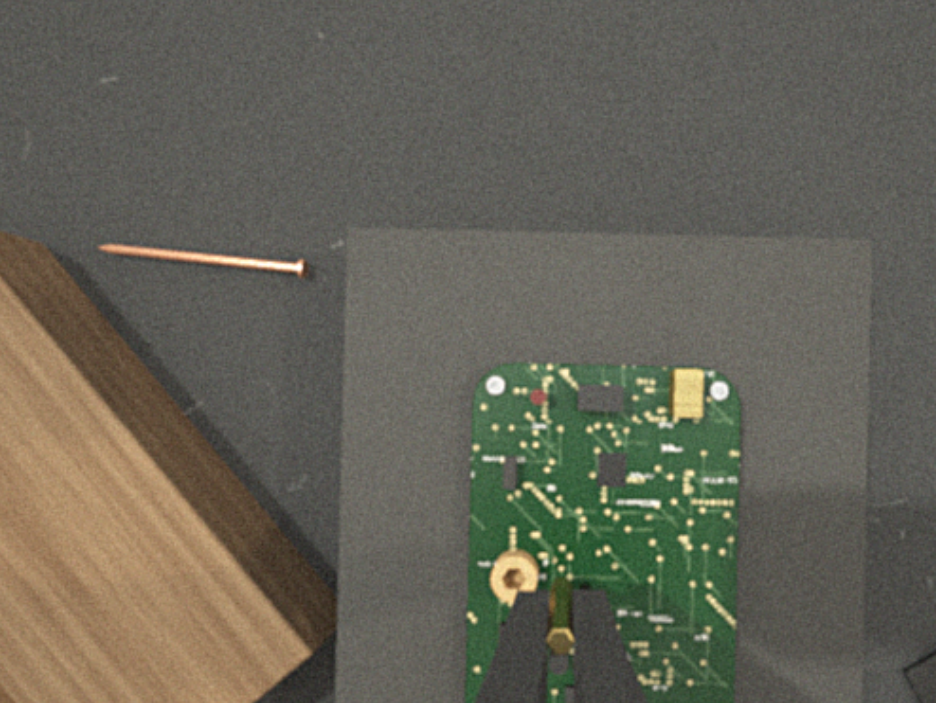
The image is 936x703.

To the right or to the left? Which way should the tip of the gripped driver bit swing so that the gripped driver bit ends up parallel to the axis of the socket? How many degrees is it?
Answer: 0 degrees

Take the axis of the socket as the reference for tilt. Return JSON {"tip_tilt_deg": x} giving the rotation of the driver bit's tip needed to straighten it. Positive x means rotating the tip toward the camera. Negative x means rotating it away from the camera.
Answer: {"tip_tilt_deg": 2}

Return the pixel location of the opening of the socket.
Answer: (513, 579)

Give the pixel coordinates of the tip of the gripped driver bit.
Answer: (561, 585)

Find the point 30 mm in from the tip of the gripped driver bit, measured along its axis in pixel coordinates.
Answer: (560, 627)

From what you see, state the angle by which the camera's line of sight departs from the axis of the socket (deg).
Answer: 16 degrees

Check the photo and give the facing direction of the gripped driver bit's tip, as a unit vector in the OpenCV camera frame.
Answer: [0.01, 0.04, 1.00]

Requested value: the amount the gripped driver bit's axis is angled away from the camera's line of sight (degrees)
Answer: 14 degrees

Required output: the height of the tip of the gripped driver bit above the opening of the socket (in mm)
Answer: 2 mm

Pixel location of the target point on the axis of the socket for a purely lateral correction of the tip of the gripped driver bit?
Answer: (513, 581)

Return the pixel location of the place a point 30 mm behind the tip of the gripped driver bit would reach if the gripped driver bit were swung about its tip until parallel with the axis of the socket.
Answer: (561, 633)

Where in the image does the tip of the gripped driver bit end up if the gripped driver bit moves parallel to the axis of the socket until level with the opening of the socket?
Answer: (561, 583)
